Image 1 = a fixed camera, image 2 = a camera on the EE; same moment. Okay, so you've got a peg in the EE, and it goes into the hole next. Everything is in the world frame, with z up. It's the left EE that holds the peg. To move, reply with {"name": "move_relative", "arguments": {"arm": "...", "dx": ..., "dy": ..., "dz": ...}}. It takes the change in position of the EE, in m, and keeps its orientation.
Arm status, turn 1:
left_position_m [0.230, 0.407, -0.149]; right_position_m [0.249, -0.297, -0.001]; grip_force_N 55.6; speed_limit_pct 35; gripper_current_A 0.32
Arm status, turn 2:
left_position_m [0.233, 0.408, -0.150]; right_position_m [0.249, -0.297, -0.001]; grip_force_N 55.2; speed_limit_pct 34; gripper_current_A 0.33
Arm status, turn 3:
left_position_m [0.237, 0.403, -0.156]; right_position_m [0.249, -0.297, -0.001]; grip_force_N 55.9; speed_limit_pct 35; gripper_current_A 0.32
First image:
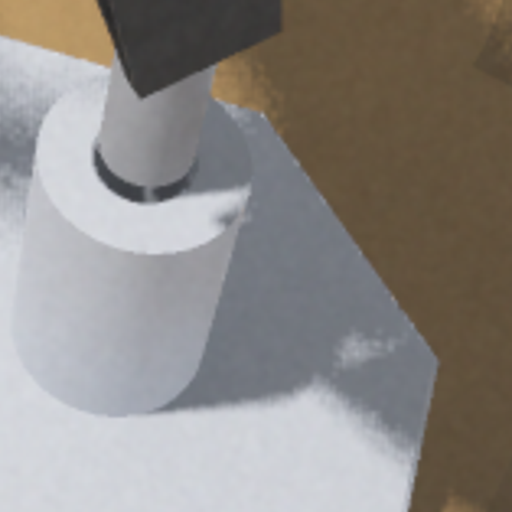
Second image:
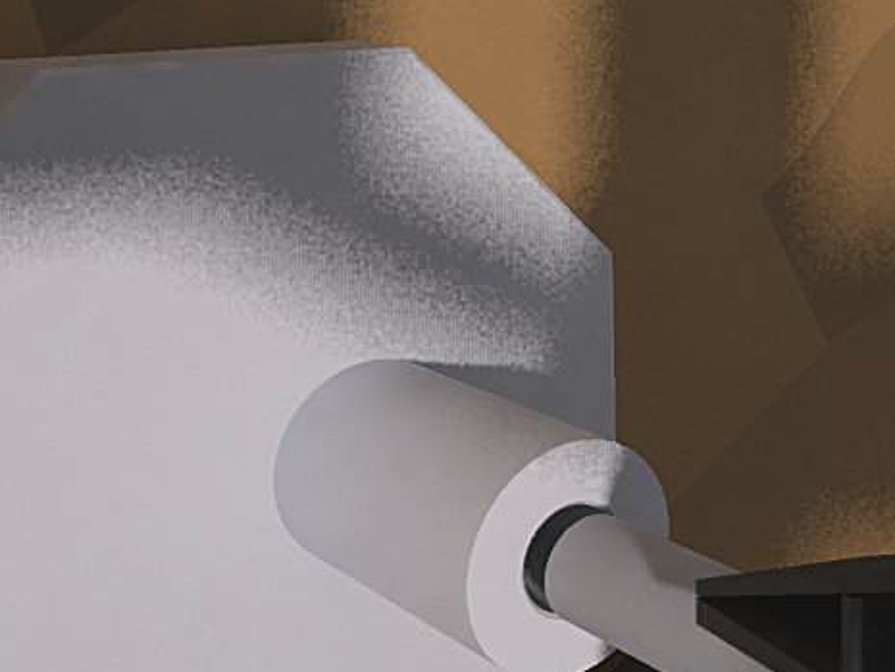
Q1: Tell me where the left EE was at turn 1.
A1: [0.230, 0.407, -0.149]

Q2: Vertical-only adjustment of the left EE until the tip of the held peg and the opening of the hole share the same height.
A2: {"name": "move_relative", "arguments": {"arm": "left", "dx": 0.000, "dy": 0.000, "dz": -0.002}}

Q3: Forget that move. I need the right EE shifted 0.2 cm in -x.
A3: {"name": "move_relative", "arguments": {"arm": "right", "dx": -0.002, "dy": 0.000, "dz": 0.000}}
